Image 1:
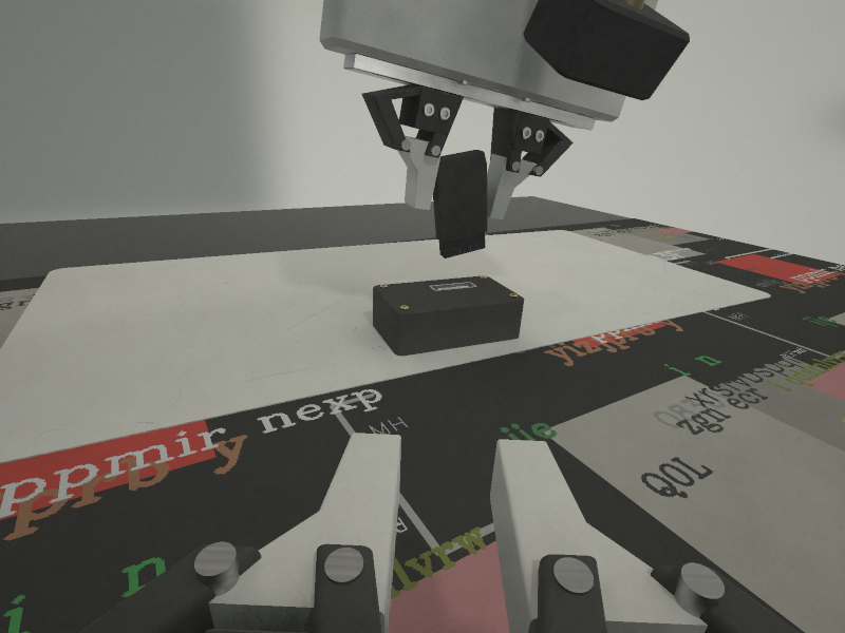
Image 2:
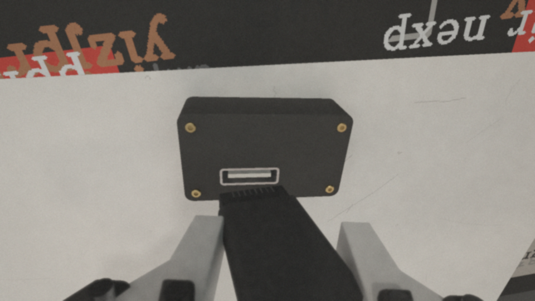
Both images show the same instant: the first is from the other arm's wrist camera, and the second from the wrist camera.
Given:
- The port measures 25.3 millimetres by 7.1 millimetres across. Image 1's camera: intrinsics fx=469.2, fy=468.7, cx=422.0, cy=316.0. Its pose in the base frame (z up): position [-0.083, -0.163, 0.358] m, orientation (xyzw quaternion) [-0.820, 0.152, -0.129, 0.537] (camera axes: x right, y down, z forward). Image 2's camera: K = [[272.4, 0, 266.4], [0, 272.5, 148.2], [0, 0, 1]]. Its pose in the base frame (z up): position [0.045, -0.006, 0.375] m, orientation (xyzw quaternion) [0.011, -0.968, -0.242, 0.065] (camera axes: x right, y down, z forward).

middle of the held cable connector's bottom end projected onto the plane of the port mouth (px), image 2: (247, 165)
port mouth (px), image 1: (453, 286)

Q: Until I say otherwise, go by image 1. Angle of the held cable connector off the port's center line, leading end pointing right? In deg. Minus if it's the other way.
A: 7
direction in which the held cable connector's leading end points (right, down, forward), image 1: [0.08, 0.84, 0.53]
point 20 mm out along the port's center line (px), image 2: (253, 204)
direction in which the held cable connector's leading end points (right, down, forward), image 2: [-0.30, -0.37, 0.88]
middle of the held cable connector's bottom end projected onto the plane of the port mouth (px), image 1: (459, 289)
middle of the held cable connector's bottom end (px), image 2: (251, 196)
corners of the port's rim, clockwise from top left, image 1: (430, 286), (469, 282), (475, 286), (435, 290)
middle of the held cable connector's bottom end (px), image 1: (462, 251)
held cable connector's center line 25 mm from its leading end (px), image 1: (460, 207)
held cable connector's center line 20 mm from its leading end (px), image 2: (267, 229)

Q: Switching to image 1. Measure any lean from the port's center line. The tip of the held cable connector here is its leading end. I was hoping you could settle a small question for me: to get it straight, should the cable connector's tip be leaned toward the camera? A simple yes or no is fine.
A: Yes

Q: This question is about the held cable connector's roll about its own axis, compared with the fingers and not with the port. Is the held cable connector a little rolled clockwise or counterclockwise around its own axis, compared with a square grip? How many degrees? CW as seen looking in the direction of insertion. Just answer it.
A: 0°

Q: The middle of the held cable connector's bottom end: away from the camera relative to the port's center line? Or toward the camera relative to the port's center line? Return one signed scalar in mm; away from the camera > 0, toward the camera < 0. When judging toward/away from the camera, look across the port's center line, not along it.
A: -5

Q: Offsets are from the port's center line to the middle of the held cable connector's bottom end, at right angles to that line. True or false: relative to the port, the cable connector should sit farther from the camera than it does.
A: True
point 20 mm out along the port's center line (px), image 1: (455, 252)
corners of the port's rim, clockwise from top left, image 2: (221, 170), (277, 169), (276, 182), (222, 183)
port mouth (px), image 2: (249, 176)
